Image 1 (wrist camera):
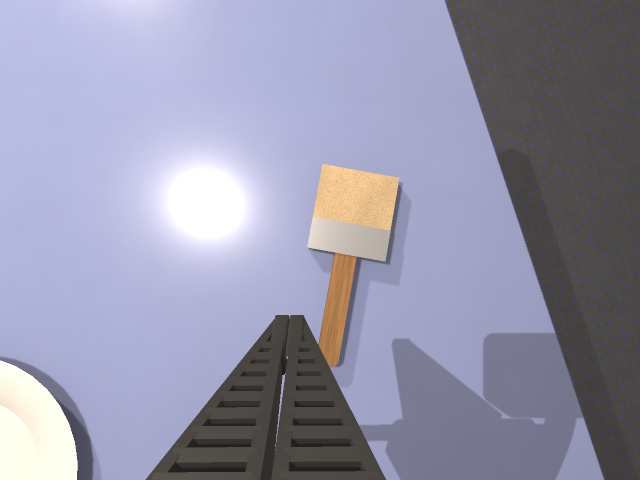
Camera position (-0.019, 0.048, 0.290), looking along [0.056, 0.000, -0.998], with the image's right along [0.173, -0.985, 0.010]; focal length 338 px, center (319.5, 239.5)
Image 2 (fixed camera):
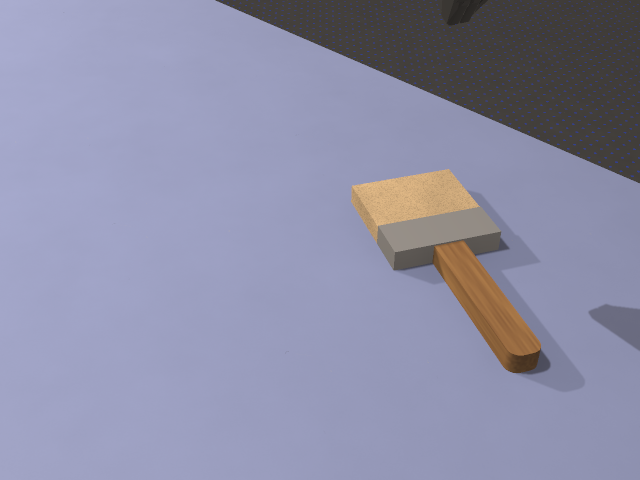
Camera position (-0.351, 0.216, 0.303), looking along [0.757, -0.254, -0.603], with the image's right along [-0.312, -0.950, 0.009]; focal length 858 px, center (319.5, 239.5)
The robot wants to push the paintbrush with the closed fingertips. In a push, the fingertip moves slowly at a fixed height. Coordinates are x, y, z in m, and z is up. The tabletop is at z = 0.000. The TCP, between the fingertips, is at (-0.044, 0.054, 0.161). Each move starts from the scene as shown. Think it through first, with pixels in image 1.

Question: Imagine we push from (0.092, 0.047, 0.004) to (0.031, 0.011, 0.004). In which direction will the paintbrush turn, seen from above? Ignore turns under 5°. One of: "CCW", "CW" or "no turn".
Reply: Center of mass: (347, 243)
Path: (339, 132) to (369, 209)
Looking along the push, its line passes 0.028 m left of the center of mass.
Pushing on the left turns it clockwise.
Answer: CW

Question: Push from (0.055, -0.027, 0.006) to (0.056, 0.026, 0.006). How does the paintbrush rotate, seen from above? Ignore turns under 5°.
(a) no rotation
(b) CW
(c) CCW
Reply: Center of mass: (347, 243)
Path: (418, 188) to (357, 177)
Looking along the push, its line passes 0.057 m right of the center of mass.
Pushing on the right turns it counterclockwise.
Answer: c

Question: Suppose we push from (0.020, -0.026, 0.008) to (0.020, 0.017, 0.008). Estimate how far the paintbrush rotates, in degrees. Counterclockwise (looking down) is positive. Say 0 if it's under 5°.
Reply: Center of mass: (347, 243)
Path: (411, 229) to (360, 219)
Looking along the push, its line passes 0.022 m right of the center of mass.
Pushing on the right turns it counterclockwise.
Answer: 15

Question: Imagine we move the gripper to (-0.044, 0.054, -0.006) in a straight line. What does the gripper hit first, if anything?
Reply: Path of the gripper's tip: (290, 322) to (305, 286)
Height above the table: 0.161 m to -0.006 m
After 0.161 m, a finger hits the table at (310, 290).
Answer: The table

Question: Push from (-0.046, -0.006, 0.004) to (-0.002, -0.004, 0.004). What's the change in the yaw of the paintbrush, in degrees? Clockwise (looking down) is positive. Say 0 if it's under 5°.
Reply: Center of mass: (347, 243)
Path: (374, 301) to (380, 250)
Looking along the push, its line passes 0.028 m right of the center of mass.
Pushing on the right turns it counterclockwise.
Answer: -9
